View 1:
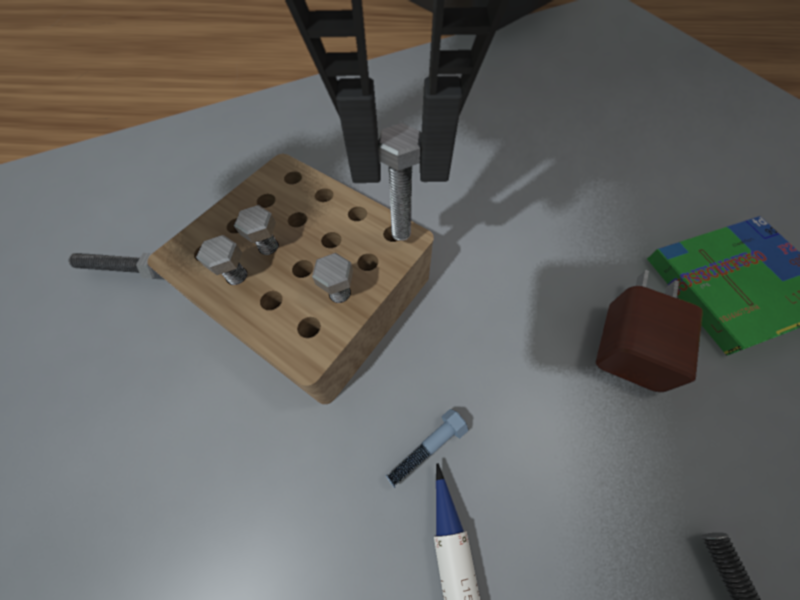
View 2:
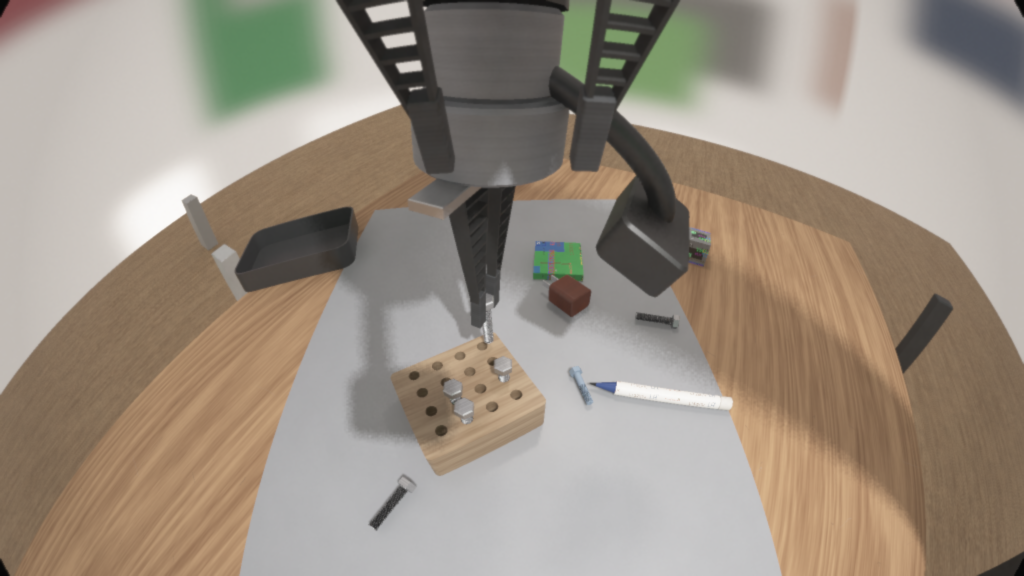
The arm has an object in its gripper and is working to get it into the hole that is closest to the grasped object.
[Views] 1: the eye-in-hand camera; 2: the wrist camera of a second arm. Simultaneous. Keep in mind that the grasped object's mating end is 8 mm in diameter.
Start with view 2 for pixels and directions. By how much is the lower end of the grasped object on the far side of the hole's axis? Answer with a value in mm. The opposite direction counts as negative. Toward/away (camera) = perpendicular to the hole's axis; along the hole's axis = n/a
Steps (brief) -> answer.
View 2: bottom at (488, 339), hole at (482, 346)
View 1: bottom at (401, 233), hole at (393, 233)
Let g be the gap along the axis, d the offset away from view 2's camera, and s the offset to the right in view 2
s ≈ 5.9 mm
In view 2 it looks 4.2 mm out along the axis: 0.65 g + 0.76 d - 0.01 s = 4.2
In view 1 it looks 3.3 mm across the axis (right is positive): 0.87 d + 0.5 s = 3.3
Solving: g = 6.1 mm, d = 0.4 mm
Answer: +0.4
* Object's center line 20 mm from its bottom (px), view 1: (400, 197)
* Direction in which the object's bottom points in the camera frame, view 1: [0.01, 0.47, 0.88]
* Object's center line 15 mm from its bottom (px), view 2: (487, 327)
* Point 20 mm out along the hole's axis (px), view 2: (480, 329)
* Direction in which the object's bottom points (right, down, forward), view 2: [0.02, 0.76, 0.65]
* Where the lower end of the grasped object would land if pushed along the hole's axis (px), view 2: (489, 344)
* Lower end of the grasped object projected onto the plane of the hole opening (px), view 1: (401, 242)
